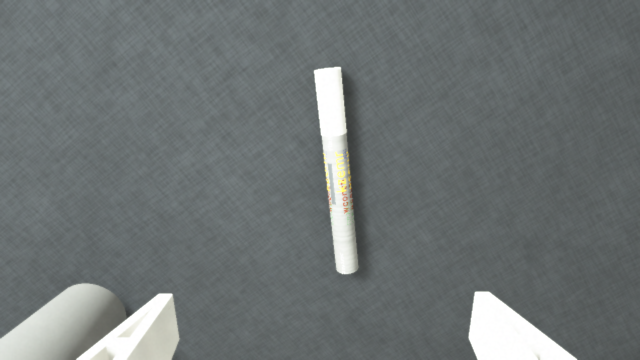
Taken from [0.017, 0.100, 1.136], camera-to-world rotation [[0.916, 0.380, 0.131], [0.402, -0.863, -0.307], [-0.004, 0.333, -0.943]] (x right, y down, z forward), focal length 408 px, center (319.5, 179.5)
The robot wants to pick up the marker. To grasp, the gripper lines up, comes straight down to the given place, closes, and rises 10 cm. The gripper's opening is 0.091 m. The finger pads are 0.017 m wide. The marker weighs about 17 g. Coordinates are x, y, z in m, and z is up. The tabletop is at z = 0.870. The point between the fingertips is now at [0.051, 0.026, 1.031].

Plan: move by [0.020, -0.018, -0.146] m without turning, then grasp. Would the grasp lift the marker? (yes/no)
no
